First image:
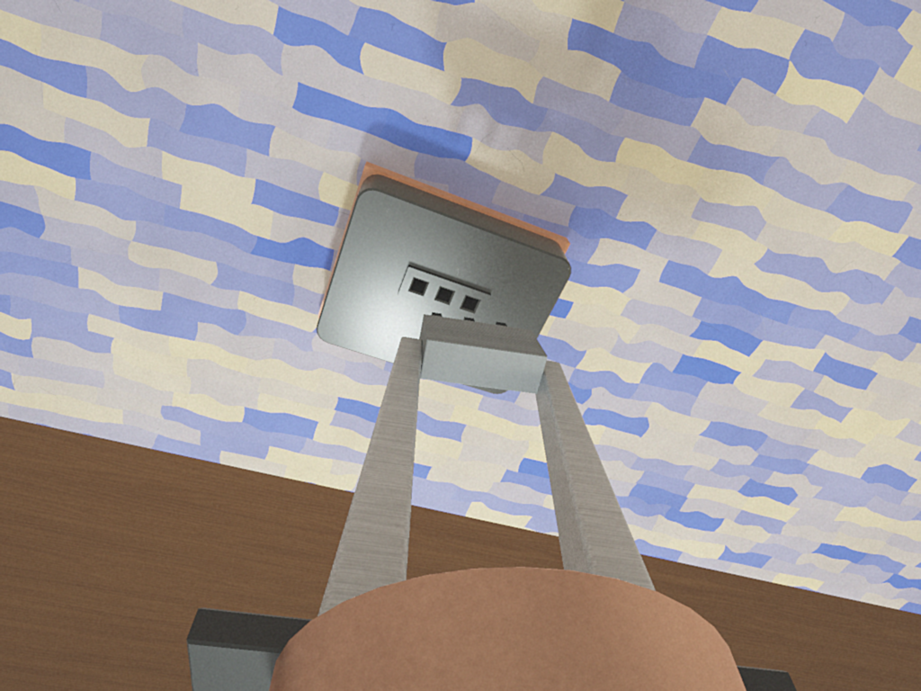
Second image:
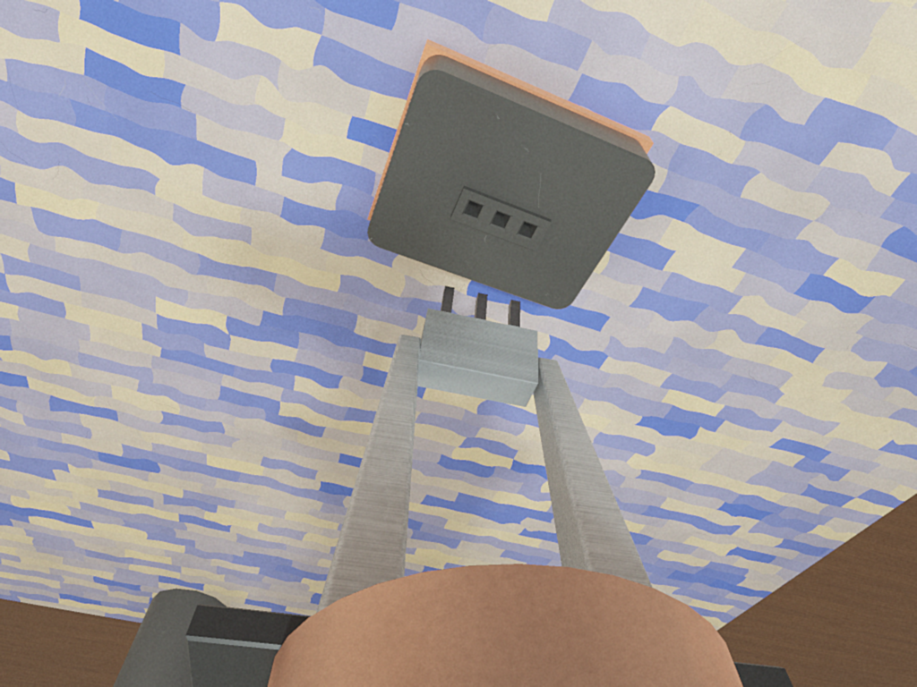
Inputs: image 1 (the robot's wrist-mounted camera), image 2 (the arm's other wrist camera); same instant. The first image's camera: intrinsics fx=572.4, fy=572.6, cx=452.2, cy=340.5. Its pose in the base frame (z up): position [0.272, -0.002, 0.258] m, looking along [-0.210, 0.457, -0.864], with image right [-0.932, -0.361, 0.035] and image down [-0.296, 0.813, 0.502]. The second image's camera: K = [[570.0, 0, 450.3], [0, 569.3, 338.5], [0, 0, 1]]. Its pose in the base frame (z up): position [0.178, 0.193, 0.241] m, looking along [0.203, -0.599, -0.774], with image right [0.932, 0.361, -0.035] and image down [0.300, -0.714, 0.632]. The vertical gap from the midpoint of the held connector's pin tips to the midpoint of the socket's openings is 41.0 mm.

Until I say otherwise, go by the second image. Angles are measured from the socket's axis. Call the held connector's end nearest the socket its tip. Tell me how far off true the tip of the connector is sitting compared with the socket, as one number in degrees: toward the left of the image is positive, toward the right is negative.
-4°
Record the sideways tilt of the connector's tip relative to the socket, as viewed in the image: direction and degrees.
Right, 4°
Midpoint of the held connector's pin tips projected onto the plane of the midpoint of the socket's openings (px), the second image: (481, 239)
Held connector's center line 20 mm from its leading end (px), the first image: (475, 342)
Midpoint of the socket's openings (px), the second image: (500, 220)
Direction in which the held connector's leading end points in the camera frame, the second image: [0.10, -0.73, 0.67]
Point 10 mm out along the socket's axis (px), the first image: (445, 305)
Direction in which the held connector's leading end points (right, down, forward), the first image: [-0.10, -0.37, 0.92]
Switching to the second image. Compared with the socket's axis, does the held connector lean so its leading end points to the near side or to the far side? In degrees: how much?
8° to the near side
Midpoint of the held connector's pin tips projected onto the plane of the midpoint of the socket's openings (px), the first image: (462, 276)
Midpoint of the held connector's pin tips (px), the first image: (468, 322)
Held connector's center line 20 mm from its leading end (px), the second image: (478, 337)
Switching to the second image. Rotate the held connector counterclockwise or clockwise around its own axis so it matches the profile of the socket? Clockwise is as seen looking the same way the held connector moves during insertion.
Clockwise
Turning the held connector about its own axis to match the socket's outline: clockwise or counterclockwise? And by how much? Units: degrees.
10° clockwise
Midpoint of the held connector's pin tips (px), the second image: (481, 297)
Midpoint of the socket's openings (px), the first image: (444, 295)
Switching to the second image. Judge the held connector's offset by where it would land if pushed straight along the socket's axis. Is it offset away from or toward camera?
Away
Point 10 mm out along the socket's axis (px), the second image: (501, 232)
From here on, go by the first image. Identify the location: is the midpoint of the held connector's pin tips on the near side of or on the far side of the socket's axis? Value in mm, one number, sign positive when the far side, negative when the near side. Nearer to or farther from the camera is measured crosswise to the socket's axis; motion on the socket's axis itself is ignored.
-8.2
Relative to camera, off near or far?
Near
